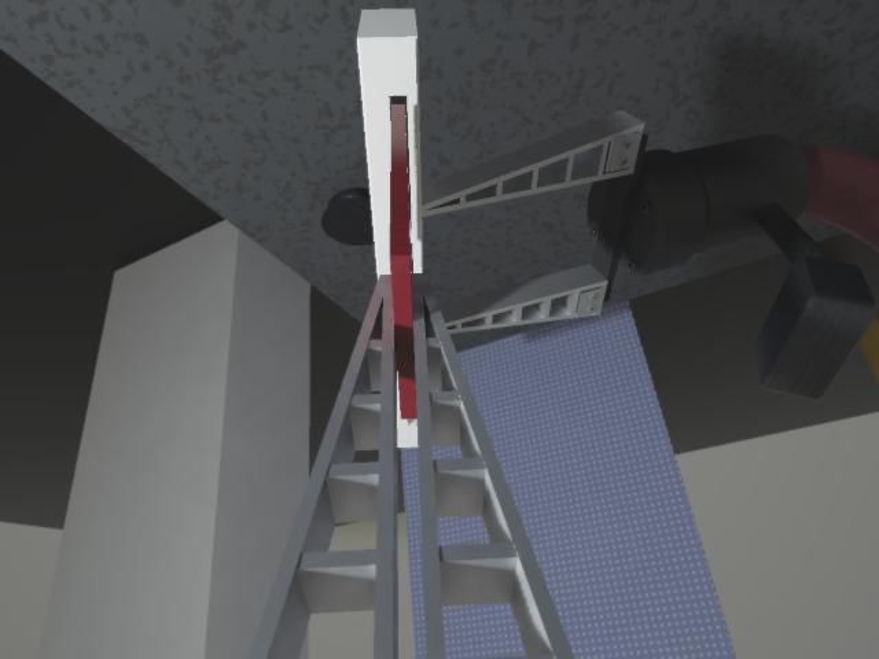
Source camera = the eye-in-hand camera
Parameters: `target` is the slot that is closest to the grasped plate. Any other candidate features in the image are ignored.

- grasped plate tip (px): (401, 179)
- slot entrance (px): (401, 171)
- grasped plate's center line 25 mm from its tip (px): (402, 212)
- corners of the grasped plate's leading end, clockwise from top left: (391, 104), (405, 104), (410, 242), (398, 242)
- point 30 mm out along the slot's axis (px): (402, 210)
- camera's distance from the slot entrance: 23.1 cm
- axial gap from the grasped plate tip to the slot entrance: 6.2 mm
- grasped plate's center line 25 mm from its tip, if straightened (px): (402, 212)
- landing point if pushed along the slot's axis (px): (401, 171)

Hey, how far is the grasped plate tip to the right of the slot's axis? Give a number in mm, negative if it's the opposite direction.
0.0
